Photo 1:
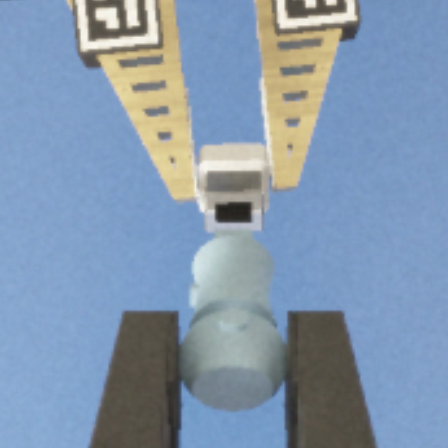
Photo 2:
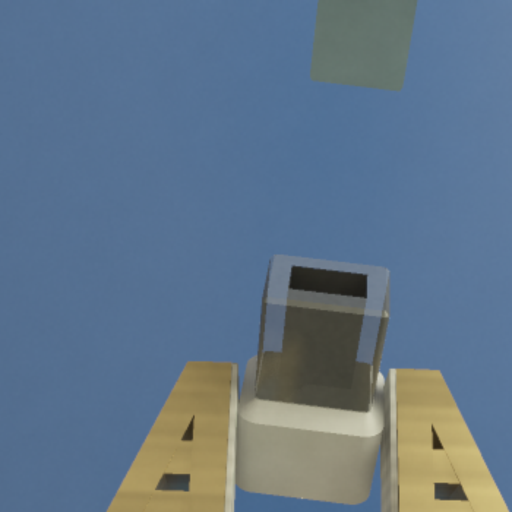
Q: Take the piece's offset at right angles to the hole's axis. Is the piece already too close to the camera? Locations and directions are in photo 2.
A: Yes
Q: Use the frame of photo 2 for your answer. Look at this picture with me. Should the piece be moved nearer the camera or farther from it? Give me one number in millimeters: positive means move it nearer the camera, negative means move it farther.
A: -3.3 mm
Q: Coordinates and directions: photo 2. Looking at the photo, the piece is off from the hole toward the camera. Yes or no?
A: Yes
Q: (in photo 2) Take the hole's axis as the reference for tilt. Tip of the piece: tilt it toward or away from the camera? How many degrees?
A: Away, 5.3°
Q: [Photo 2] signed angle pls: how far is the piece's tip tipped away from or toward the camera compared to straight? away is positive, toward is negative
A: -5.3°
